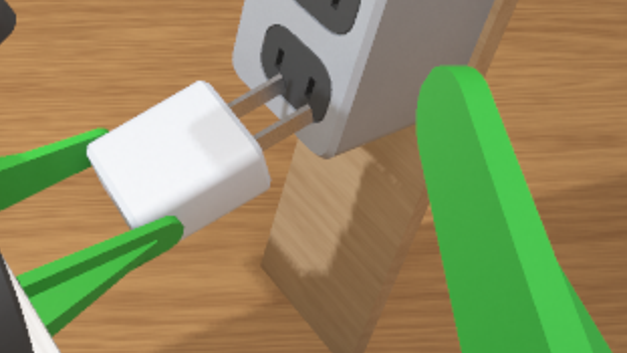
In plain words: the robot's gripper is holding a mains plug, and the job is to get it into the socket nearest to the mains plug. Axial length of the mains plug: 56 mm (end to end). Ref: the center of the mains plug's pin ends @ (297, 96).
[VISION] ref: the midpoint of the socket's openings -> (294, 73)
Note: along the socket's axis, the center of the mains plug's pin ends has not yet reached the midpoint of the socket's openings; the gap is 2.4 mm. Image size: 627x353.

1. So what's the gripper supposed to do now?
Tilt the mains plug's rear end 10 deg up in the image and 21 deg towards the camera, pivoting on its tip. Twist it 2 deg clockwise, as seen from its rear end. Move the mains plug 6.0 mm up in the image and 0.9 mm away from the camera. Then slide it straight in.
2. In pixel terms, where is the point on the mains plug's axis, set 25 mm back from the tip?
(216, 143)
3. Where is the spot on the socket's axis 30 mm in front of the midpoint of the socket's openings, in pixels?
(201, 106)
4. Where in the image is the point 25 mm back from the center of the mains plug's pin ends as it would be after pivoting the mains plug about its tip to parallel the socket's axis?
(220, 125)
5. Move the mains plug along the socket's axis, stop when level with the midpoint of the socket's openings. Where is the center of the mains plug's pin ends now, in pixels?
(305, 94)
